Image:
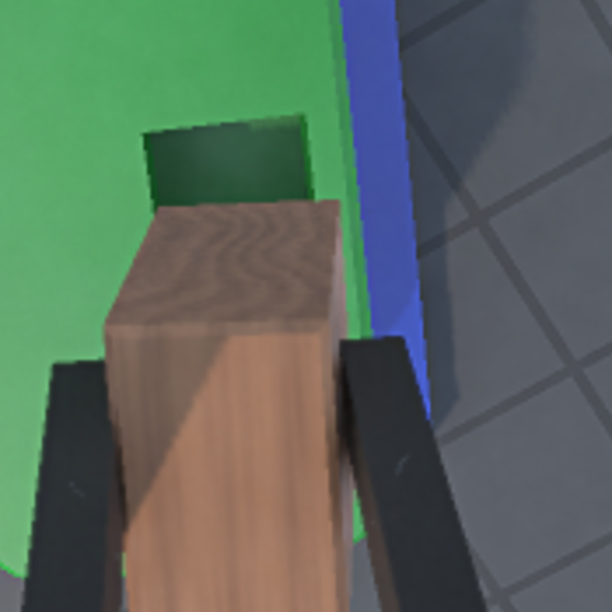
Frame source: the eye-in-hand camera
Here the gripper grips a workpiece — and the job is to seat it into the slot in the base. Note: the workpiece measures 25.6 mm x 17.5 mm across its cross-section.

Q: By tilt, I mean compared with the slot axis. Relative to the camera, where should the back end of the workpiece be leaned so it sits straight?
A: Away from the camera
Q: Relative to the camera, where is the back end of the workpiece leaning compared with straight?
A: Toward the camera
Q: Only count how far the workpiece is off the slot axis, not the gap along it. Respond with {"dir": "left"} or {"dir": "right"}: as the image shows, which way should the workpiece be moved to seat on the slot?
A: {"dir": "left"}
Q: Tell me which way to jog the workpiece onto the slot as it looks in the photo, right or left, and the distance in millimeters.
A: Left, 1 millimeter
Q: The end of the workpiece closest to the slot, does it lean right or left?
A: It leans right.
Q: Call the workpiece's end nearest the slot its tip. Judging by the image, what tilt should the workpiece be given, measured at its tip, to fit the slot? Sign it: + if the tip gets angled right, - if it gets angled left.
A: -7°
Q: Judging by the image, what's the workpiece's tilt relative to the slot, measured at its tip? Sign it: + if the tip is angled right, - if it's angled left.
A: 7°
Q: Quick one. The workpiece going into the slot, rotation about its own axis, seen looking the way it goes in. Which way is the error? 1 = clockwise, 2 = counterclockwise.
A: 1
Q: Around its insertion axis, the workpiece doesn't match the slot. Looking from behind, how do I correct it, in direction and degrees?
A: Counter-clockwise by 2°
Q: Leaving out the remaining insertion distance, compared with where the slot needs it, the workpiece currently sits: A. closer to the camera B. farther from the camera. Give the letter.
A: A
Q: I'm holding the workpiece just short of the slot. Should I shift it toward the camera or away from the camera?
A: I should shift it away from the camera.
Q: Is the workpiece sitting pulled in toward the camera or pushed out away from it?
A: Pulled in toward the camera, 2 mm.
